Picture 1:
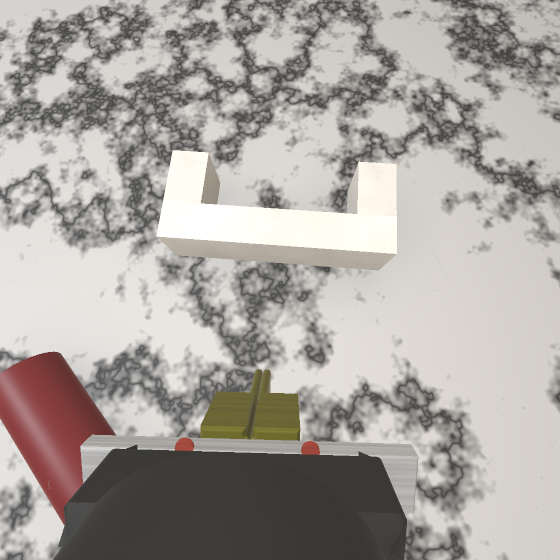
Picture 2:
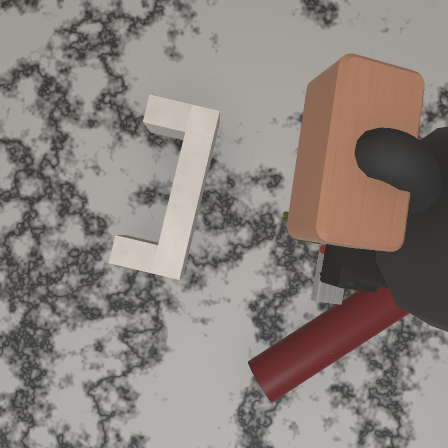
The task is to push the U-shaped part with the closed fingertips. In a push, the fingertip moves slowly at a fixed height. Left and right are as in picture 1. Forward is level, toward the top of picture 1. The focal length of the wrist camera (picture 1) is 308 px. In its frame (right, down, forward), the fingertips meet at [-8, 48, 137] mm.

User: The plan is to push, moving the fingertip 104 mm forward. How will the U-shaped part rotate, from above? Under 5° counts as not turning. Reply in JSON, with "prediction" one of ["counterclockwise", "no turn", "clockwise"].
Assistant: {"prediction": "clockwise"}

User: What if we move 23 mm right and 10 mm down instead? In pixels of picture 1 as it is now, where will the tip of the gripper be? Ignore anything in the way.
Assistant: [313, 385]
